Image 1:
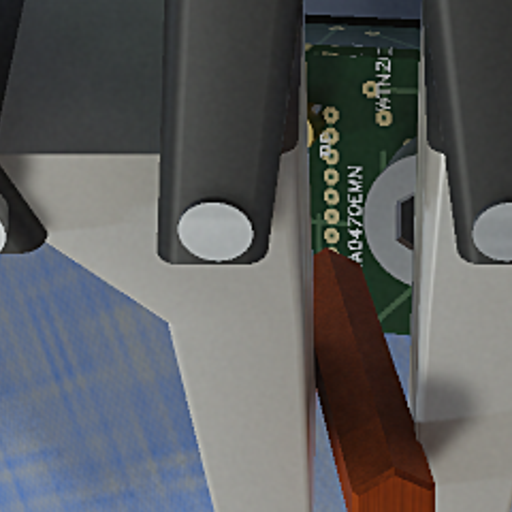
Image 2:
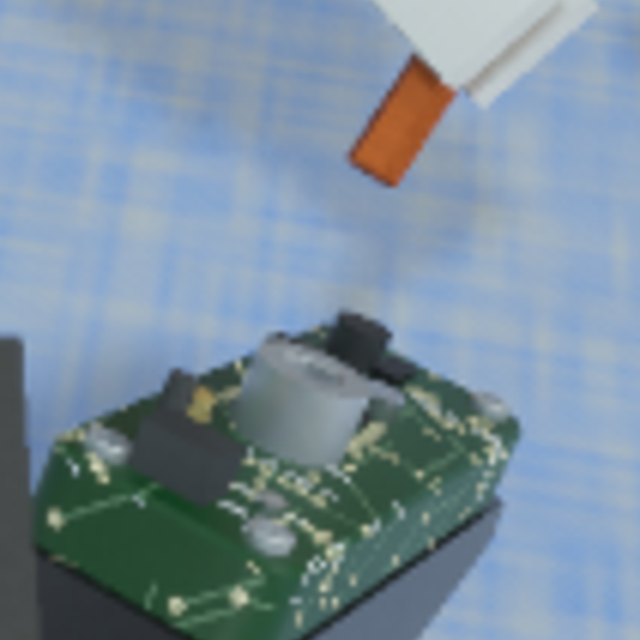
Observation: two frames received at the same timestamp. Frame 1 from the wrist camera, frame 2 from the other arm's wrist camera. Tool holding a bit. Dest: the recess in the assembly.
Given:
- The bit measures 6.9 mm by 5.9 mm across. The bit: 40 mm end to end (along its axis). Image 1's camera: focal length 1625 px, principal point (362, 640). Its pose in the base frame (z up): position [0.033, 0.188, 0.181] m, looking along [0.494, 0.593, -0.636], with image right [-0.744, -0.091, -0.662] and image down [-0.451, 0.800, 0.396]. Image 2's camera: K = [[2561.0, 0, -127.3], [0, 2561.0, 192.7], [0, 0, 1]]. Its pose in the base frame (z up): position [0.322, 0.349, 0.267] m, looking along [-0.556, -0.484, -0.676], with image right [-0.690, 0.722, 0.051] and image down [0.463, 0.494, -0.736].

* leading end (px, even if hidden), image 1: (326, 281)
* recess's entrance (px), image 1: (430, 223)
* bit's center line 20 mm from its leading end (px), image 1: (356, 382)
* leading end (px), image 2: (369, 174)
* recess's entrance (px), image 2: (314, 369)
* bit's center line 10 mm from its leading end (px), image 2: (417, 100)
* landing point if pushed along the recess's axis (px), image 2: (285, 368)
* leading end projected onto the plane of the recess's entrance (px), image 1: (384, 200)
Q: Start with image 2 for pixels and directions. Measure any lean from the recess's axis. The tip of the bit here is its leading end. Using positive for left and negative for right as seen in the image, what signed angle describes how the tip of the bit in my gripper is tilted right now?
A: 9.2°
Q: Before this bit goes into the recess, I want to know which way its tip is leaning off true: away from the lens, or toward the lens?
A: Toward the lens
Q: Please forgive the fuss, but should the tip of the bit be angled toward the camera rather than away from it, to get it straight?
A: No
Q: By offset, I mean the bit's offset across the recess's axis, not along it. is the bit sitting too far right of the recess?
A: no
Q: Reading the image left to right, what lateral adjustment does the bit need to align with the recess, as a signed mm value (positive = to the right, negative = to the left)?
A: +3.2 mm
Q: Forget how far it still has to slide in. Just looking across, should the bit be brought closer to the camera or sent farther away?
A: farther away
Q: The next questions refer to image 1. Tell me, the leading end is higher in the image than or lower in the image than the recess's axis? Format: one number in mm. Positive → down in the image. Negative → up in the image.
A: -2.0
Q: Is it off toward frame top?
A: Yes
